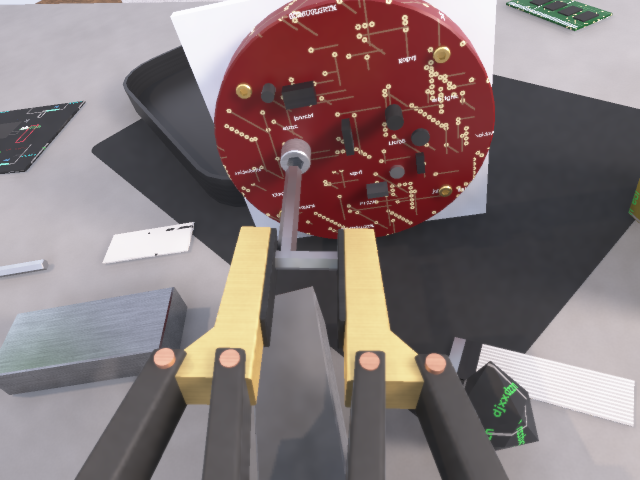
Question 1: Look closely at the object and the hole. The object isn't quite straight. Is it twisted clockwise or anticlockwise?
clockwise

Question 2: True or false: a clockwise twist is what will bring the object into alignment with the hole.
False
